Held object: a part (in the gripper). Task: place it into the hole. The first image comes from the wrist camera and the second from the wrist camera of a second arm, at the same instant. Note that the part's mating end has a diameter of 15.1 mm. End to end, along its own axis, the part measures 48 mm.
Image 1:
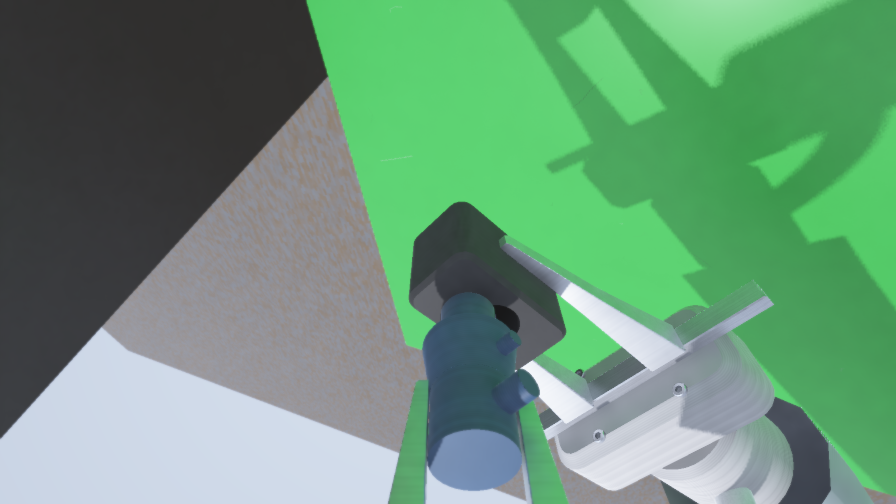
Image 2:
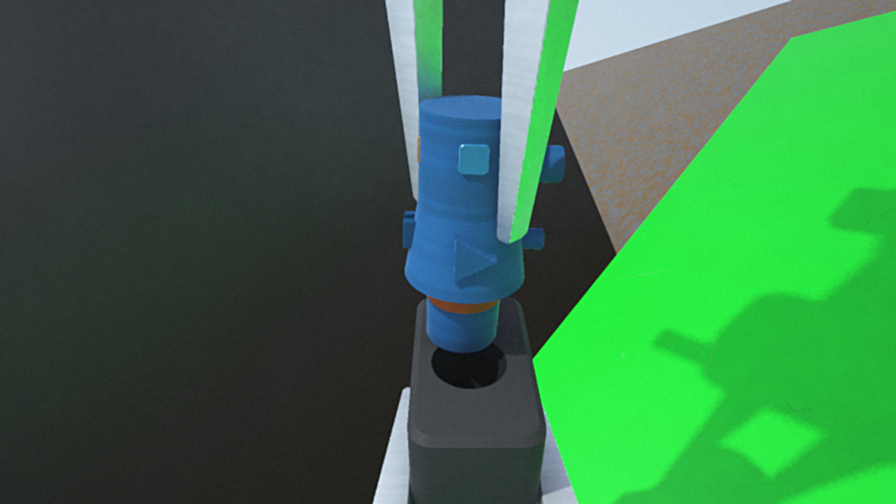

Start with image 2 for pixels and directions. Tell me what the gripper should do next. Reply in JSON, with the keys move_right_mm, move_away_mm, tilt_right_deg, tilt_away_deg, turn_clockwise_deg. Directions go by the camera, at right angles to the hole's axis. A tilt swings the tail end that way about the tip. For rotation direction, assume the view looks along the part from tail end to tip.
{"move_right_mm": 1.8, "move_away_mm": -8.7, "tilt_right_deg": -2, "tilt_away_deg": -3, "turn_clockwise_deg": 0}
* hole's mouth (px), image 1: (493, 325)
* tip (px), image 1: (467, 313)
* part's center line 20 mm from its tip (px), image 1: (470, 363)
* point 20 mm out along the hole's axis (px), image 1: (499, 379)
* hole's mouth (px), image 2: (469, 361)
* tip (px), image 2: (461, 331)
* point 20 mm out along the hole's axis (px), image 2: (471, 277)
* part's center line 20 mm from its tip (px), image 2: (465, 249)
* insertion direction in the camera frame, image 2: [0.00, 0.86, 0.50]
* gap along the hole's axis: 1 mm
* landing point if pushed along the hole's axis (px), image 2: (461, 333)
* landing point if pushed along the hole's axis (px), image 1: (467, 312)
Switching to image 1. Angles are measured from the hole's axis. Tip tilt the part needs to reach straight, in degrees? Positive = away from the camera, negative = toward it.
-3°
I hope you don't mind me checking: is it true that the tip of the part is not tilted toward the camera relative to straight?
Yes
